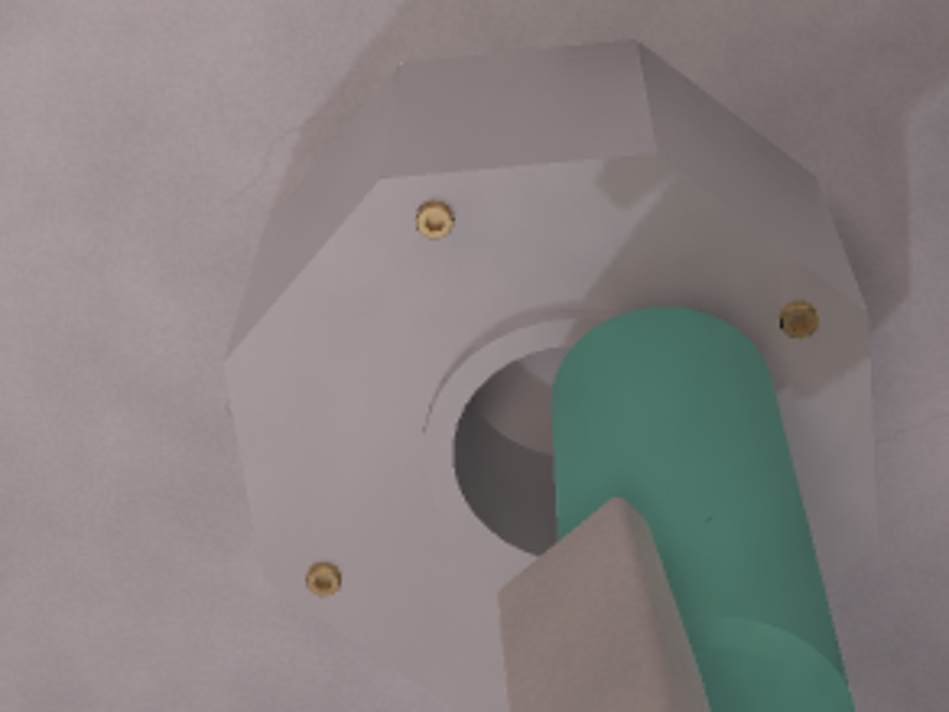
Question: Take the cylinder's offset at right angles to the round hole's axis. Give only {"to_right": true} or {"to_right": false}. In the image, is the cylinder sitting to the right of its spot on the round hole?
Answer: {"to_right": true}
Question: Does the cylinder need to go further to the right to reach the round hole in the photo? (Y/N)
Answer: N
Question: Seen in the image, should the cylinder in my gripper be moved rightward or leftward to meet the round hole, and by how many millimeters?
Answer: Leftward, 11 mm
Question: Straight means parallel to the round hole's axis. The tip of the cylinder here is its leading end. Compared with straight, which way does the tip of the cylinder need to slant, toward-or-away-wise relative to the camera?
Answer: Away from the camera
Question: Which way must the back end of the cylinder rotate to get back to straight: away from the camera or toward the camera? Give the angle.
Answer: Toward the camera, 3°
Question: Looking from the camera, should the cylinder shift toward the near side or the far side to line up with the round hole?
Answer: Far side
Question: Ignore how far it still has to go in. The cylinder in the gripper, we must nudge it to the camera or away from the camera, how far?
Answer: Away from the camera, 10 mm.
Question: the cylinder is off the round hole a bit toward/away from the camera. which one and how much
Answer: toward, 10 mm
